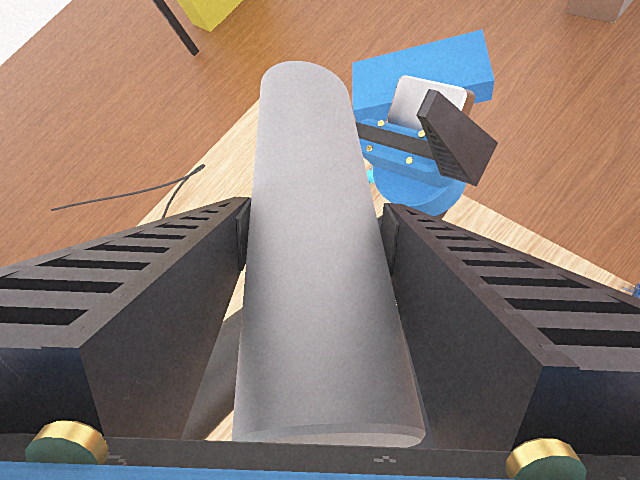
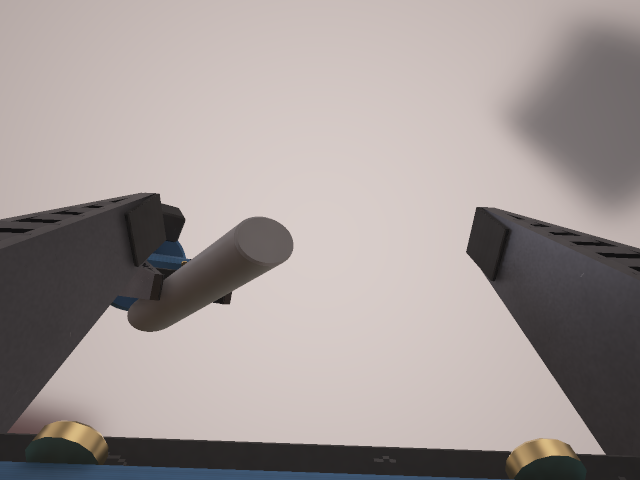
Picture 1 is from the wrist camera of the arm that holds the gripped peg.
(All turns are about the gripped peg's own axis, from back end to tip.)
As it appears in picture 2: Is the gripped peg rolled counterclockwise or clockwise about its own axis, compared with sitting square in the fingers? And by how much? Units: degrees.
counterclockwise, 19°
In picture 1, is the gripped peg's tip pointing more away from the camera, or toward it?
away
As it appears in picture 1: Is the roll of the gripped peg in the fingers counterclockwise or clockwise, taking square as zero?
clockwise
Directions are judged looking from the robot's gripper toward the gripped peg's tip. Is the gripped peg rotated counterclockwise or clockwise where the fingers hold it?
clockwise
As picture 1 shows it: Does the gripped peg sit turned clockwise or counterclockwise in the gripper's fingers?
clockwise
